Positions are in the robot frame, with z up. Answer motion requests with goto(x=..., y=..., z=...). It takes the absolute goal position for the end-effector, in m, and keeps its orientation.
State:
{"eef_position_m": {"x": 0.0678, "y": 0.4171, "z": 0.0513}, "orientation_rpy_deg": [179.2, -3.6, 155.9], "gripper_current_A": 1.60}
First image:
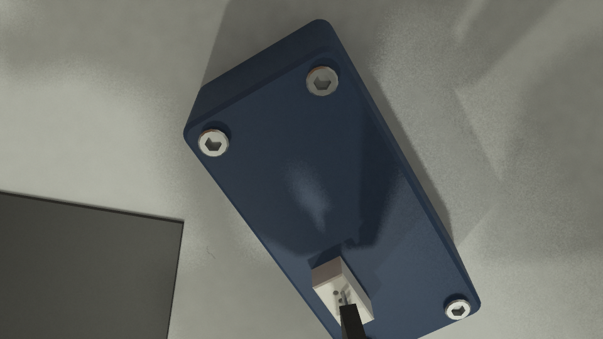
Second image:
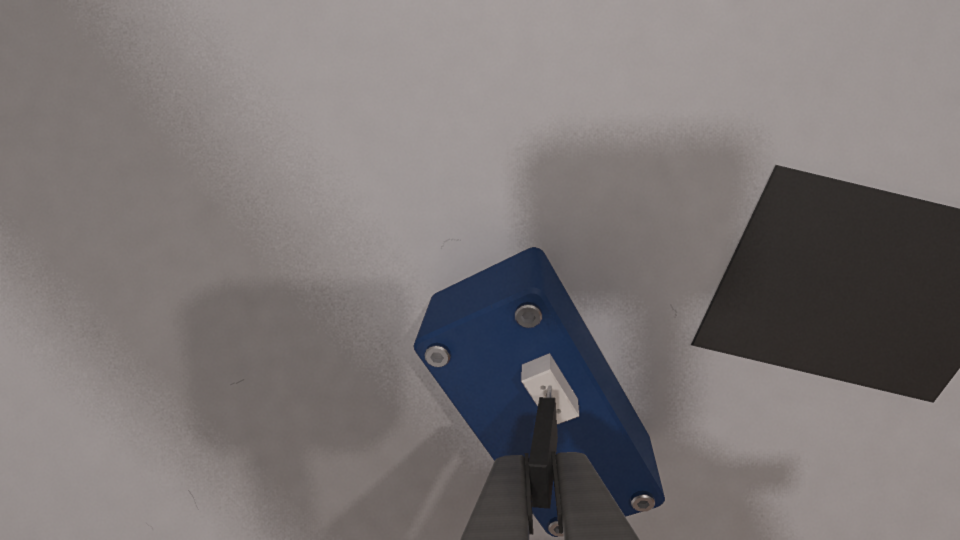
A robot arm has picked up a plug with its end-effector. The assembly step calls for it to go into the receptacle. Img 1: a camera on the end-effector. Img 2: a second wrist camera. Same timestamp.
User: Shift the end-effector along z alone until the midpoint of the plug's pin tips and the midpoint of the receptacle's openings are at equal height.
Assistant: goto(x=0.0678, y=0.4171, z=0.0510)
